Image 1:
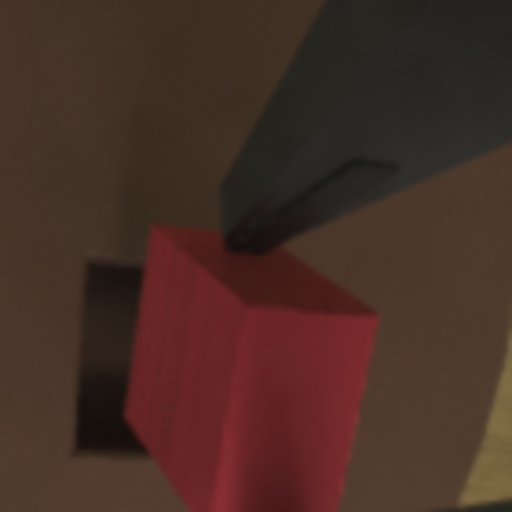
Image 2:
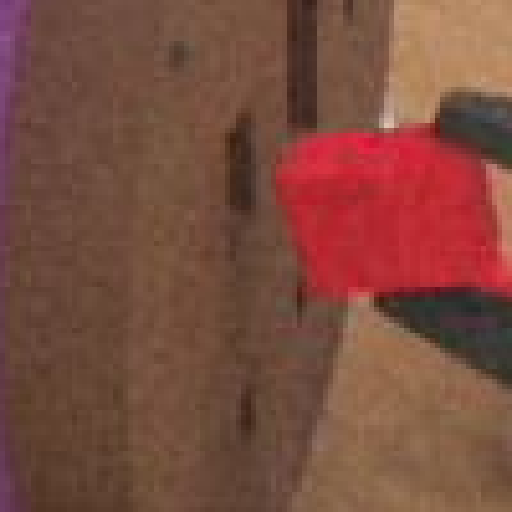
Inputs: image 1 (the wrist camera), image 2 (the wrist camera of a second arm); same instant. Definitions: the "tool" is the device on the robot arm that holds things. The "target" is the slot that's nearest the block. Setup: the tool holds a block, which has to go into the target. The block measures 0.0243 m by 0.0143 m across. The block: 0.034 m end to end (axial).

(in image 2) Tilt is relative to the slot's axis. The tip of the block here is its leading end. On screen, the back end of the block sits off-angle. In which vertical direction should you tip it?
Down

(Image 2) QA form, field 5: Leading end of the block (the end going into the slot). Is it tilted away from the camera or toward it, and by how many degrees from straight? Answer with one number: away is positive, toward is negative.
8°

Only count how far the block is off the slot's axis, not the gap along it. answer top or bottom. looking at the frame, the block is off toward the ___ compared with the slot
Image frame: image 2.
bottom

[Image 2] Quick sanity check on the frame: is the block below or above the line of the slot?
Below

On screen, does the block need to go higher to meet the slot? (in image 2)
Yes
